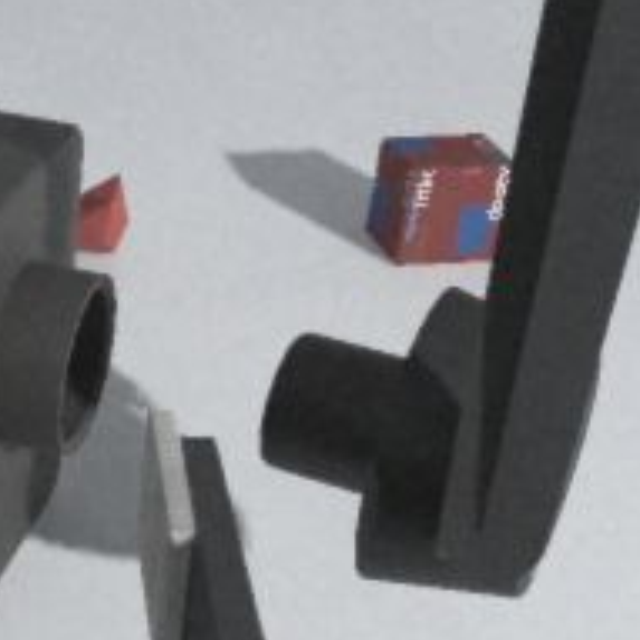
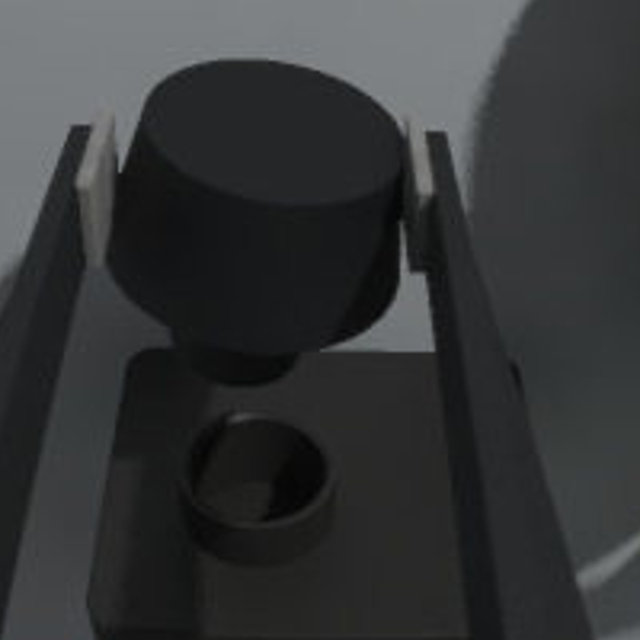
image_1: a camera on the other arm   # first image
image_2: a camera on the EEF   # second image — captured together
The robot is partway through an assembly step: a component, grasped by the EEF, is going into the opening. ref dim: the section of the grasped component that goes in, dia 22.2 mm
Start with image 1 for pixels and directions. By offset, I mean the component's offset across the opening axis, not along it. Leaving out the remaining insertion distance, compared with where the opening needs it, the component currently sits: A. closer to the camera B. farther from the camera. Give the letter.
B
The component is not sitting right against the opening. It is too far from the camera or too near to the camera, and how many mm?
Too far from the camera, by 3 mm.
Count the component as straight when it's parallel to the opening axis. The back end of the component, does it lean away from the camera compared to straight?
No
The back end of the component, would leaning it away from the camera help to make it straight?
Yes
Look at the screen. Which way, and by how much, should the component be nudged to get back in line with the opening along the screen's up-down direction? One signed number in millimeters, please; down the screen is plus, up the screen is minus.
+2 mm
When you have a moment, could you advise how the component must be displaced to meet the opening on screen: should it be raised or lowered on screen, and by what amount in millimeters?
Lowered, 2 mm
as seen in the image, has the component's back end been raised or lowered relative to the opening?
it's been lowered.
